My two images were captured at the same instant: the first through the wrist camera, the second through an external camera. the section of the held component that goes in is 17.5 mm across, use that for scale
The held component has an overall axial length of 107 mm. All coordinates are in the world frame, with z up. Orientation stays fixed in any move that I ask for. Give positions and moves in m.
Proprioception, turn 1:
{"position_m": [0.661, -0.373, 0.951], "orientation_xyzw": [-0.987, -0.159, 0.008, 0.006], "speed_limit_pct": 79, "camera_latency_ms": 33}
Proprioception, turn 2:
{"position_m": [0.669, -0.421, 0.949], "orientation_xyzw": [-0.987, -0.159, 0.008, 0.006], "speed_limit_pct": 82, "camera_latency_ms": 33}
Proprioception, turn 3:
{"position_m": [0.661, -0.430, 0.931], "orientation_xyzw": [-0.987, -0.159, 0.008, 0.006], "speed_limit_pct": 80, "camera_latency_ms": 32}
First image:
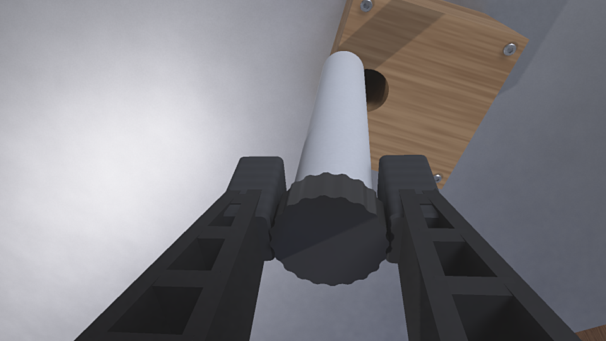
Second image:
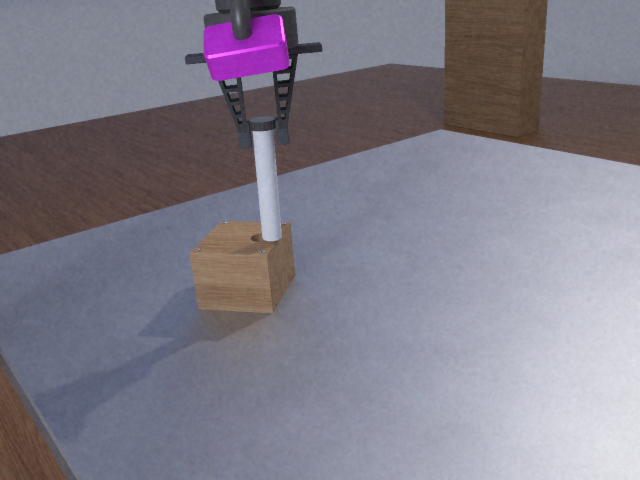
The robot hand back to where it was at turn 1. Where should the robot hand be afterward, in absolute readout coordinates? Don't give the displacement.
[0.661, -0.373, 0.951]
